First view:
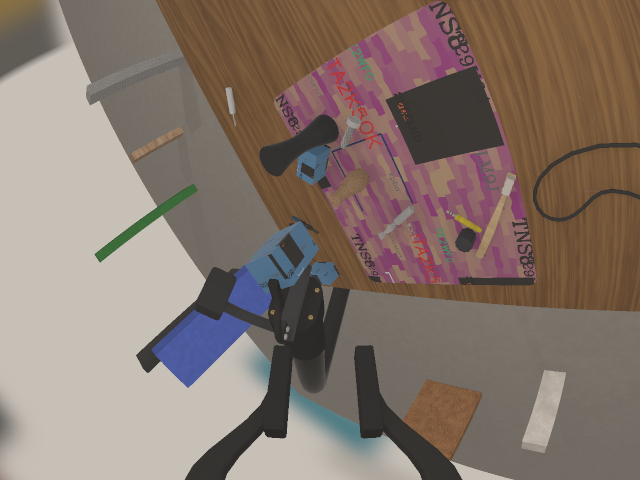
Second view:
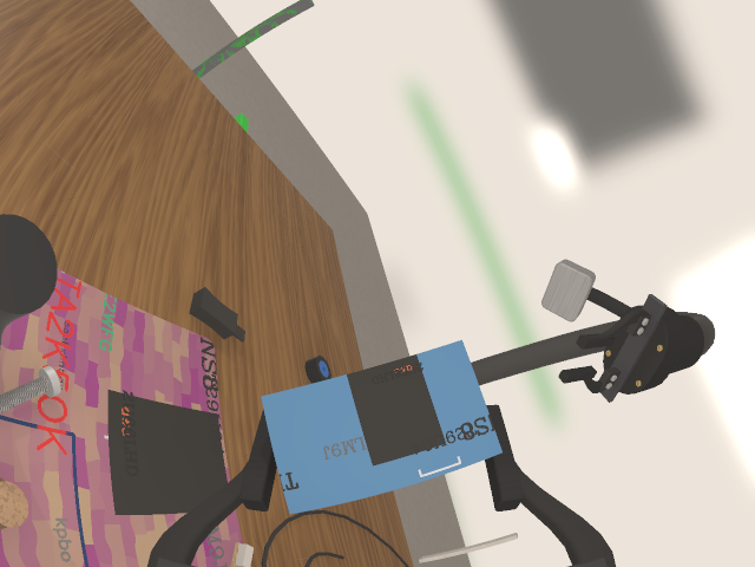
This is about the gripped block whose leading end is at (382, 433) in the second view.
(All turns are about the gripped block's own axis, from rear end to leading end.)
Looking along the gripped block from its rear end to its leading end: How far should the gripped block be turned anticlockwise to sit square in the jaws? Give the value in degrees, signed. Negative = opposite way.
-16

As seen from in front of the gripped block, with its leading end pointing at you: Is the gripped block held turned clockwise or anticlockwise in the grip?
Clockwise

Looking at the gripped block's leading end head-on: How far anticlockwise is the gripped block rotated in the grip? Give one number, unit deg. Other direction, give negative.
-16

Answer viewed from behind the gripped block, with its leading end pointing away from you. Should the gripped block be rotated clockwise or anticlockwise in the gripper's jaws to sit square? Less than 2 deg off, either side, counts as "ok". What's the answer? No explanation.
Clockwise
